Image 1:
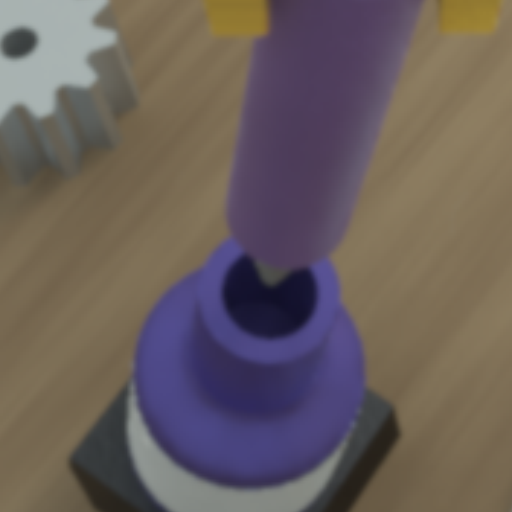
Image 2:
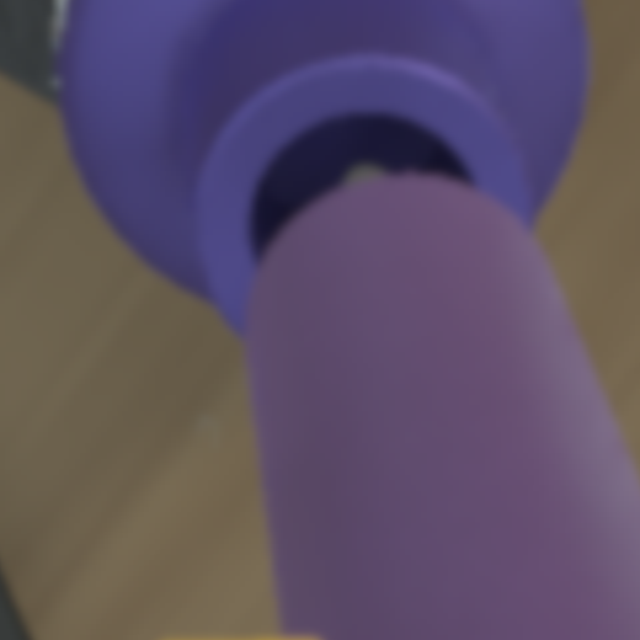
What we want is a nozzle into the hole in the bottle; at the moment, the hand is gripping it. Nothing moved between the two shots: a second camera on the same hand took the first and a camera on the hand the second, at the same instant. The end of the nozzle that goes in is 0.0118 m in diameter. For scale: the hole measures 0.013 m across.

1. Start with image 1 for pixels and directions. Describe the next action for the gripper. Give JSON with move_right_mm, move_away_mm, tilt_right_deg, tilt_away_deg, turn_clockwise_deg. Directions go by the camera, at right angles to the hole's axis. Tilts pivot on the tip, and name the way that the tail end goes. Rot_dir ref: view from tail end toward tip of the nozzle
{"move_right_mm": 0.4, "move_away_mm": -2.2, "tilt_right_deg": 0, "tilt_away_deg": 0, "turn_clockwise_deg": 0}
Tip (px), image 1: x=270, y=276
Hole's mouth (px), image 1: x=270, y=292
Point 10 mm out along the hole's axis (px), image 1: x=277, y=266
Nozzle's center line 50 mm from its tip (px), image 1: x=311, y=118
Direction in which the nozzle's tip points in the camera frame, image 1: [-0.13, 0.48, 0.87]
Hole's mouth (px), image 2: x=365, y=224
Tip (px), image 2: x=365, y=187
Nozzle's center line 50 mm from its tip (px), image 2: x=460, y=540
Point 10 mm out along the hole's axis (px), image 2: x=380, y=281
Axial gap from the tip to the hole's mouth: 0.1 mm
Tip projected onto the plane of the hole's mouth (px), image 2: x=365, y=186
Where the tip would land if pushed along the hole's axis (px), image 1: x=270, y=276
